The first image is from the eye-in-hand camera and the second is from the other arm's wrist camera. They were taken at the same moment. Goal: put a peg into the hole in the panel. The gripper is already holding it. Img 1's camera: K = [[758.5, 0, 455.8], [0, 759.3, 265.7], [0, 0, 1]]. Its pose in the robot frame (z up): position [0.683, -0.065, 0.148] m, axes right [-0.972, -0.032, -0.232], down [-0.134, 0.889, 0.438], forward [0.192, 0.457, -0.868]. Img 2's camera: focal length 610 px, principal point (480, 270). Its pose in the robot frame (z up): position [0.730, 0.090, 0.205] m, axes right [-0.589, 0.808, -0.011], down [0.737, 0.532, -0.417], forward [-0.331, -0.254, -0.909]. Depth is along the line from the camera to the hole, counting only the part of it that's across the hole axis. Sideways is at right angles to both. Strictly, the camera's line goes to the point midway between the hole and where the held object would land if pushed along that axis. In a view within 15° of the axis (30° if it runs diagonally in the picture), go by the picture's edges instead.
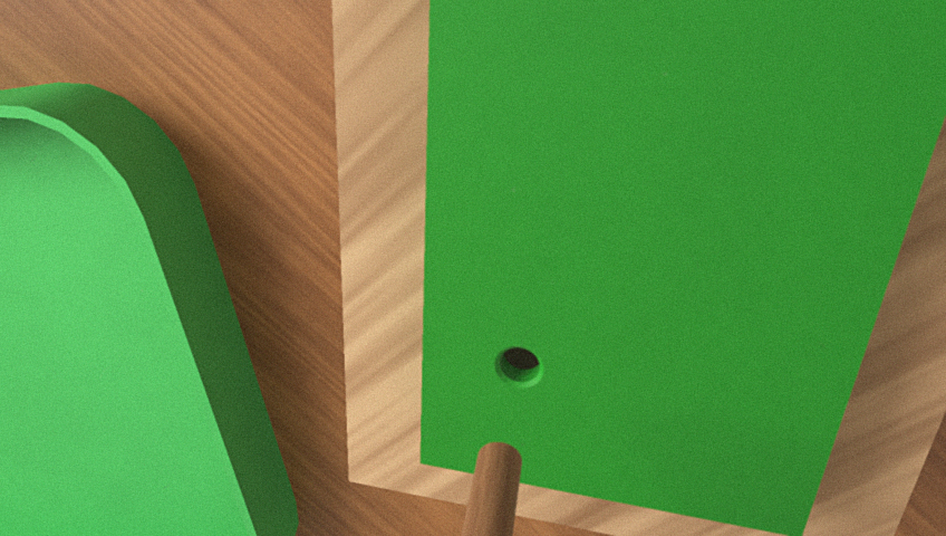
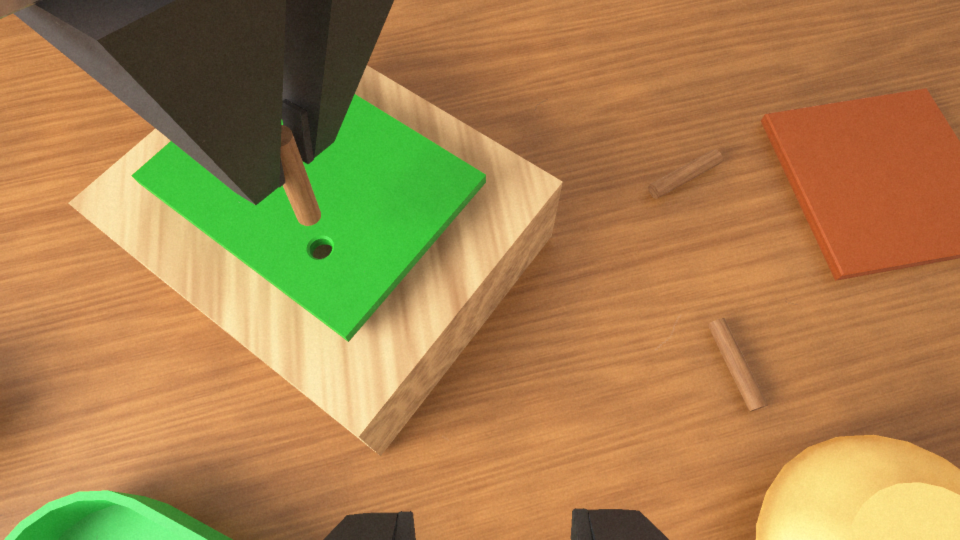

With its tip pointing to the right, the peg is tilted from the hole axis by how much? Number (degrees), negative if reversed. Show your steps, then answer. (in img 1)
Tip at (499, 459)
10 mm back along its center line: (490, 512)
If it were straight, that would be at (485, 511)
The difference has a component of 5.4 px to the right
At about 7.93 px/mm, that's 5.4 / 7.93 = 0.7 mm
Its tail end leans asin(0.7 / 10) = 4° that way, so its tip points to the left
=> -4
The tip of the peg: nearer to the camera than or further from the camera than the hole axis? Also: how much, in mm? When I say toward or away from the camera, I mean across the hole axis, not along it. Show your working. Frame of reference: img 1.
Img 1: tip at (499, 459), hole at (518, 367)
Img 2: tip at (309, 215), hole at (320, 247)
Let g be the gap along the axis, d the offset away from img 1's camera, and s the offset to the right in img 1
s ≈ 1.0 mm
In img 1 it looks 12.9 mm out along the axis: 0.57 g + 0.82 d - 0.01 s = 12.9
In img 2 it looks 8.6 mm out along the axis: 0.51 g - 0.84 d + 0.21 s = 8.6
Solving: g = 19.8 mm, d = 2.0 mm
=> Further, 2.0 mm
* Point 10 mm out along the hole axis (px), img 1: (508, 404)
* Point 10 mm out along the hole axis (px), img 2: (311, 231)
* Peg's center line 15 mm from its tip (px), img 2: (295, 181)
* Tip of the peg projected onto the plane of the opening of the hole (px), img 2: (327, 249)
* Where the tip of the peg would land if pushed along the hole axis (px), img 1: (522, 378)
